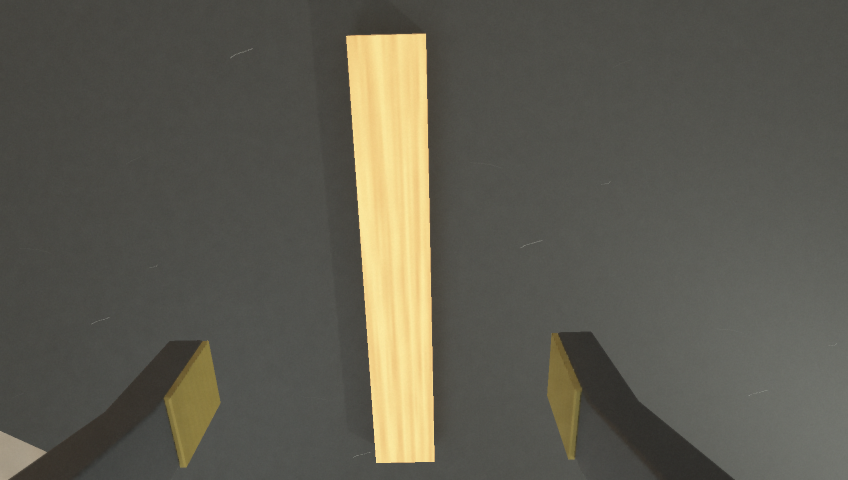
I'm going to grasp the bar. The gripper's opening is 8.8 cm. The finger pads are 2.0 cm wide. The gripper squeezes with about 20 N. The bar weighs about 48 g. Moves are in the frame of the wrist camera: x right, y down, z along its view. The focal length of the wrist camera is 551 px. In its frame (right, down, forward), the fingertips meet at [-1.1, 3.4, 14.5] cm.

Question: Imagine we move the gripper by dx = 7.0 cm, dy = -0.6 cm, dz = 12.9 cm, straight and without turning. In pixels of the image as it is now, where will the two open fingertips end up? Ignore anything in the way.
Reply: [453, 297] and [630, 293]

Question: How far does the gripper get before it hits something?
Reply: About 12.6 cm
